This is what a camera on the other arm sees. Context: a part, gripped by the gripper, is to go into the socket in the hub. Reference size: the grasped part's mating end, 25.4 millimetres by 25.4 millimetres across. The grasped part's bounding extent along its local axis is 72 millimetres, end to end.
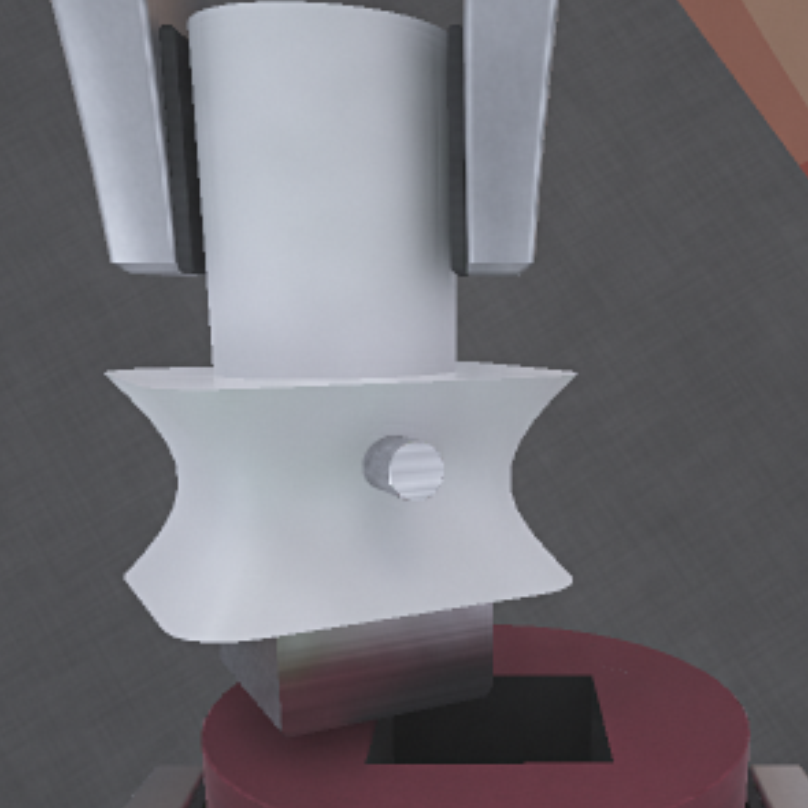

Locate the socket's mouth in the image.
[490, 714]

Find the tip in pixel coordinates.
[352, 682]

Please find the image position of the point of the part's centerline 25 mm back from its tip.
[343, 480]

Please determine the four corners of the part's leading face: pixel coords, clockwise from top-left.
[227, 669], [402, 639], [485, 696], [286, 738]

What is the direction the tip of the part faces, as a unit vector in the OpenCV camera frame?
[0.00, 0.97, 0.26]

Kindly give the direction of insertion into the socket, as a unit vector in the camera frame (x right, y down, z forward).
[0.00, 0.97, 0.26]

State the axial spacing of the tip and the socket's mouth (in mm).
2.9

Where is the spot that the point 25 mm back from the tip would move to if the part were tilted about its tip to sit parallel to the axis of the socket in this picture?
[343, 480]

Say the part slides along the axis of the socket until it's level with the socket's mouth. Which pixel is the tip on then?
[352, 704]

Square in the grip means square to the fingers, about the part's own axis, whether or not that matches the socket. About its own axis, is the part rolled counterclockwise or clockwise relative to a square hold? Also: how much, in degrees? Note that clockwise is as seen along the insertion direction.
29.2° counterclockwise

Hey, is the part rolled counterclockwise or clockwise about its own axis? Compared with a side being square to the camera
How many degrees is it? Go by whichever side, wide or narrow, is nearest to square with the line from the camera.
20.2° counterclockwise

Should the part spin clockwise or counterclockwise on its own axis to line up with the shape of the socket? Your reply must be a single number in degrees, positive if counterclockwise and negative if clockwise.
-29.2

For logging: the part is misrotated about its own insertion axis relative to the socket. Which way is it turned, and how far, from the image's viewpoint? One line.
counterclockwise 29.2 degrees

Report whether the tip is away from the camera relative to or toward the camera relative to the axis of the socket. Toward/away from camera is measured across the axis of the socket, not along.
Away

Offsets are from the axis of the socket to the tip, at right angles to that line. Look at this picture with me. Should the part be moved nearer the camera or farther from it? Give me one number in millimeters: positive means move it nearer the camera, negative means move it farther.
+4.7 mm
